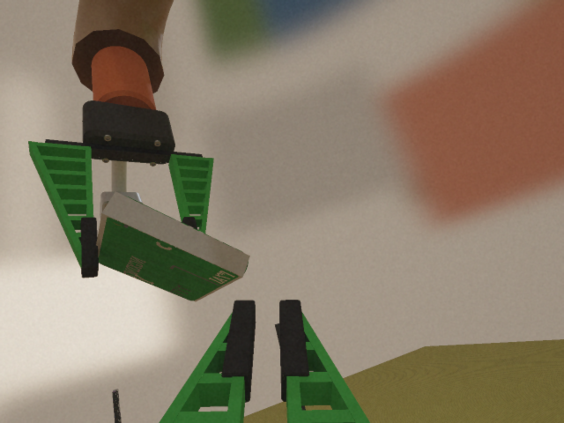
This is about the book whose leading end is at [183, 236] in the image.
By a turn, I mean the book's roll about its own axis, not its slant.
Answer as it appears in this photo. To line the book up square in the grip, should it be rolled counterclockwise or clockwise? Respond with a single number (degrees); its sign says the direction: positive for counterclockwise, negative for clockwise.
29
